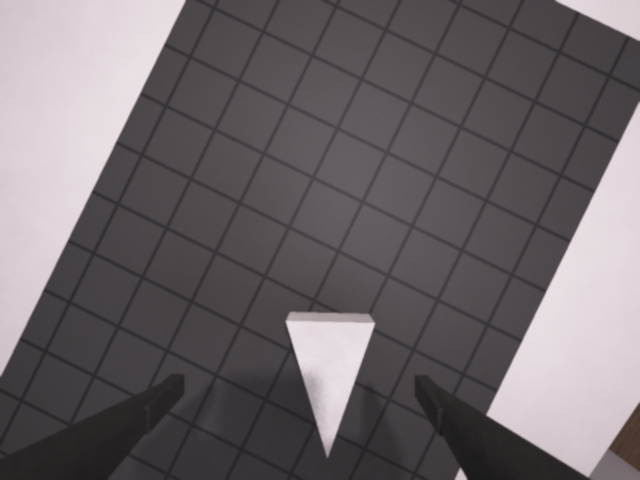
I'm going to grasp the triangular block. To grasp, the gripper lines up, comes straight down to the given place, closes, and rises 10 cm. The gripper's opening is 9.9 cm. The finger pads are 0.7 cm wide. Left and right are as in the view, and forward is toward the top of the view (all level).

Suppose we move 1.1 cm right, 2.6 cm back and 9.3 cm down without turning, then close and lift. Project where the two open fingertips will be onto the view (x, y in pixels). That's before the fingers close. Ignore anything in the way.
[257, 358] and [389, 359]

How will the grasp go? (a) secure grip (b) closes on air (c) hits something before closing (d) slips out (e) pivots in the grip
a

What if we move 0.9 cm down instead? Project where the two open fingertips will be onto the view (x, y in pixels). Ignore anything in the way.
[193, 374] and [408, 375]

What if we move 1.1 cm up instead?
[171, 398] and [423, 399]
